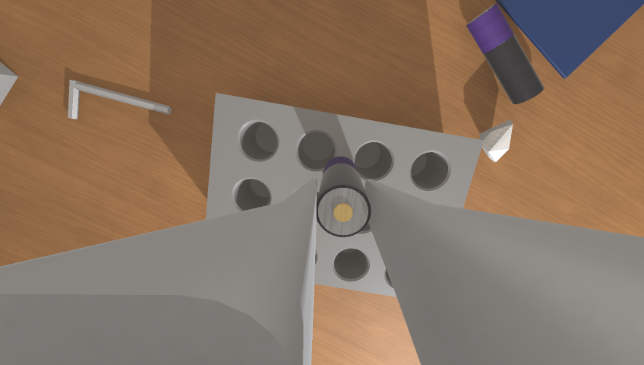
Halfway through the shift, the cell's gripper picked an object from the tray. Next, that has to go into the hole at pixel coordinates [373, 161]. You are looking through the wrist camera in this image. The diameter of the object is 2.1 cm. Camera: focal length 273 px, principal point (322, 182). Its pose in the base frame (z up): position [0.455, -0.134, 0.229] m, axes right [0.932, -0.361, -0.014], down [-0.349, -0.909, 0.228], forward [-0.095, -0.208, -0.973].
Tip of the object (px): (340, 172)
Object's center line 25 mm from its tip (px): (341, 182)
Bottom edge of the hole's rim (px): (372, 179)
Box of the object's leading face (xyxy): [323, 156, 357, 189]
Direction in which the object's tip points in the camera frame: [0.05, -0.24, 0.97]
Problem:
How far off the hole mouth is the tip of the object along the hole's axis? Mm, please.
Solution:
Unclear from nearly end-on: about 0 to 8 mm. A side view would settle it.
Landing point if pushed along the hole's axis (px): (340, 172)
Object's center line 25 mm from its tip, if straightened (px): (342, 182)
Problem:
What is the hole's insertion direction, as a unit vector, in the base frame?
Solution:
[0.00, 0.00, -1.00]
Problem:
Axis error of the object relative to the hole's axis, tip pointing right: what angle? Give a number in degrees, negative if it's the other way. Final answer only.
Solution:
2
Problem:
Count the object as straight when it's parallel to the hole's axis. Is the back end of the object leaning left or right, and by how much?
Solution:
Left, 2°
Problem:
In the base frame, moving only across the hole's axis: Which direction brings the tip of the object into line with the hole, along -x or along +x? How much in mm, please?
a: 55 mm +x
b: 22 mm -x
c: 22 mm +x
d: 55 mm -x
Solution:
c
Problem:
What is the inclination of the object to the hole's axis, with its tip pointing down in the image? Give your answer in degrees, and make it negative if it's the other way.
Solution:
-1
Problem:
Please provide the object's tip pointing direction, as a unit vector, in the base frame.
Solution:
[0.04, 0.00, -1.00]
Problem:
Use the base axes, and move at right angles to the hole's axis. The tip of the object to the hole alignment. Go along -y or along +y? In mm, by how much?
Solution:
1 mm -y
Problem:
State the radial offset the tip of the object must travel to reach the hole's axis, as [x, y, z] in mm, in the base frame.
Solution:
[21.9, -0.8, 0.0]
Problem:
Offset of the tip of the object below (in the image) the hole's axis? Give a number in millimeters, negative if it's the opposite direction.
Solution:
7
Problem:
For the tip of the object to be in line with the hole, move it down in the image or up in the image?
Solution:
Up
